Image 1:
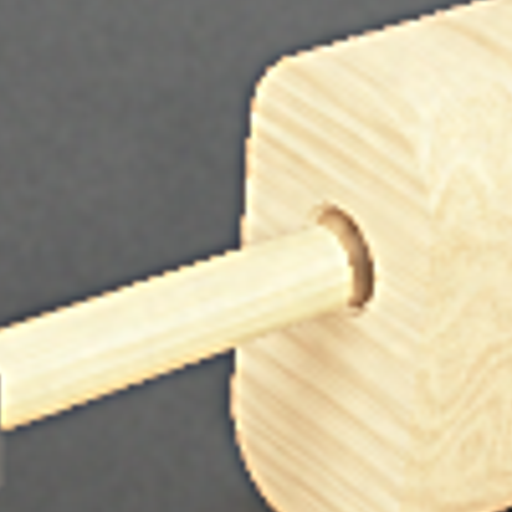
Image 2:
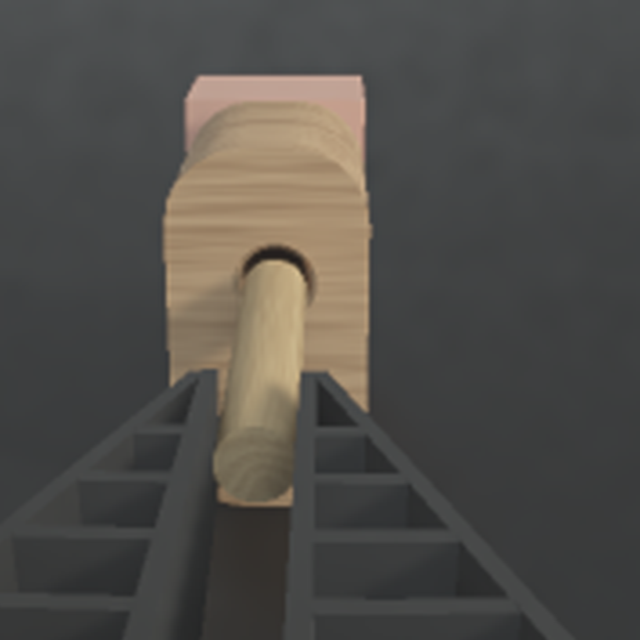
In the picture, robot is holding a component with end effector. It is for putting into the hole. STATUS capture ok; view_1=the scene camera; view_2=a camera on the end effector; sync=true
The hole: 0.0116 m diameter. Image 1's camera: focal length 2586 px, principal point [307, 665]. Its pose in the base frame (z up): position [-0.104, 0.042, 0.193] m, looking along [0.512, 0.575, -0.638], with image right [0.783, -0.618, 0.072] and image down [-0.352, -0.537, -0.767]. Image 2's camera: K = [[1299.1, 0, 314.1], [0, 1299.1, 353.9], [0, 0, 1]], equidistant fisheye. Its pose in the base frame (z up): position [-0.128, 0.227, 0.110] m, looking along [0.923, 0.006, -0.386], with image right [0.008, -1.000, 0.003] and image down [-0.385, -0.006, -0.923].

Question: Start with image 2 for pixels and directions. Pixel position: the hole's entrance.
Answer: [274, 284]

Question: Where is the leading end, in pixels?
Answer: [274, 289]

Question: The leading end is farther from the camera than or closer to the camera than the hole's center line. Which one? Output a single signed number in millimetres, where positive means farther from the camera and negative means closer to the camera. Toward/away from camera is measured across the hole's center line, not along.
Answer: 0

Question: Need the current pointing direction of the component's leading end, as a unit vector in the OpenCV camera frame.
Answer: [0.01, -0.39, 0.92]

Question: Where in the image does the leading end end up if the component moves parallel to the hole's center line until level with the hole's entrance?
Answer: [274, 285]

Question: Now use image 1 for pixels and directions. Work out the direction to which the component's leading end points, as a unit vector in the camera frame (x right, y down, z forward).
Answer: [0.78, -0.35, 0.51]

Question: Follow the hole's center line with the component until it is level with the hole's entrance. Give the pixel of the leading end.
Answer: [337, 262]

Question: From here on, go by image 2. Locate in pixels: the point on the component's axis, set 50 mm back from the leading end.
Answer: [259, 429]

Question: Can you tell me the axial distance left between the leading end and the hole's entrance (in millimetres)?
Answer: 2 mm

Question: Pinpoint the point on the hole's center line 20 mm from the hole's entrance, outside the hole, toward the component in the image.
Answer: [269, 330]

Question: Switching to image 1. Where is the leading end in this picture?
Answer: [324, 267]

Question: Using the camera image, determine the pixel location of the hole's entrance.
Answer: [337, 260]

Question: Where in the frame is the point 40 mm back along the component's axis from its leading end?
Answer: [29, 371]

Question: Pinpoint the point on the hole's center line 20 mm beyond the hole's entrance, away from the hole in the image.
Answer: [196, 310]
